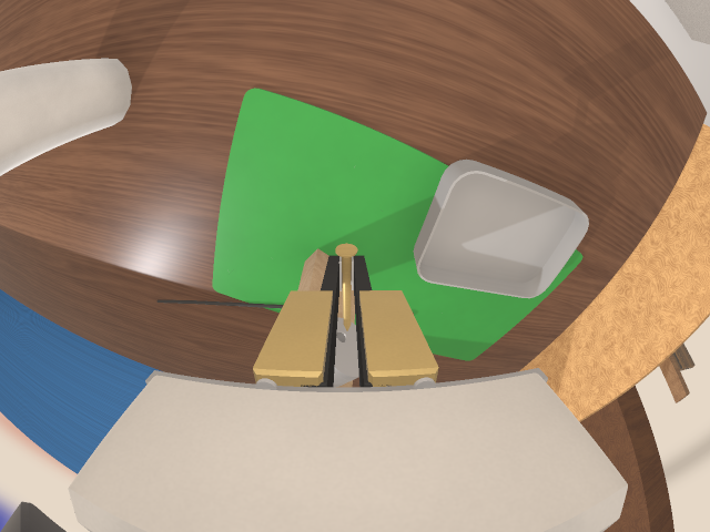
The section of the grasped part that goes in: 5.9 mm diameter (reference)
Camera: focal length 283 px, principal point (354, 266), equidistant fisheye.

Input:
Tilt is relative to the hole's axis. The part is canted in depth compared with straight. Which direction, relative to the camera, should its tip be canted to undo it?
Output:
Toward the camera
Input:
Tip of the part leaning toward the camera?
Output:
No
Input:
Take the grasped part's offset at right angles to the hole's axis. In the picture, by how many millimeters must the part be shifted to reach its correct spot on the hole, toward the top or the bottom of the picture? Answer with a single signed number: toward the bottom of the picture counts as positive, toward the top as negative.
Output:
+1.3 mm
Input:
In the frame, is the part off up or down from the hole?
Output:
up
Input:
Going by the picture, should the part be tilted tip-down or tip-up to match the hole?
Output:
tip-up
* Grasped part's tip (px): (347, 331)
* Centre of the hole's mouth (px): (341, 336)
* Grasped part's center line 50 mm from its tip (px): (346, 281)
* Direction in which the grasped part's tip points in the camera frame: [-0.01, 0.79, 0.62]
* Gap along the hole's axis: 6.6 mm
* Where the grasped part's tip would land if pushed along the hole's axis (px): (341, 334)
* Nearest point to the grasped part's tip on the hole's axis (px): (347, 333)
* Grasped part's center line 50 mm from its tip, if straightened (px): (395, 298)
